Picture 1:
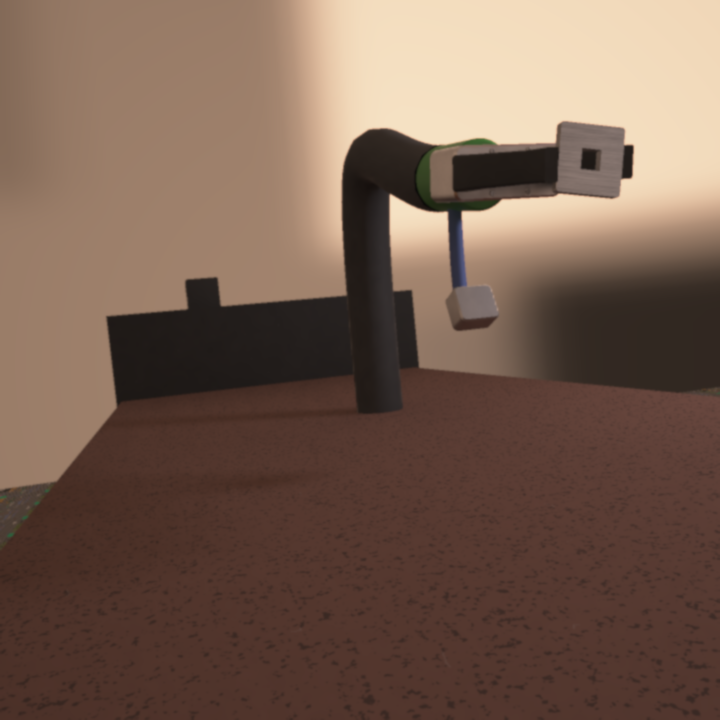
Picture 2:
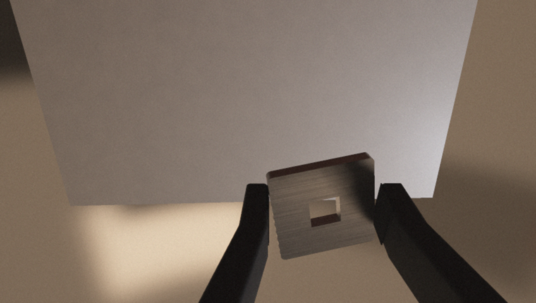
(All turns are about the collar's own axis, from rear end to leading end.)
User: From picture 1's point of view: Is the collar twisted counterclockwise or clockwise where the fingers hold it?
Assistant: clockwise
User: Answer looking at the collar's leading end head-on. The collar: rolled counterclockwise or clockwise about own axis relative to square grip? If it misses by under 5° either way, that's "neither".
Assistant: clockwise
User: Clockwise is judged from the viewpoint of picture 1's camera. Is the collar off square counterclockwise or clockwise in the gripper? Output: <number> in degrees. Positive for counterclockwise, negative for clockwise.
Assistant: -9
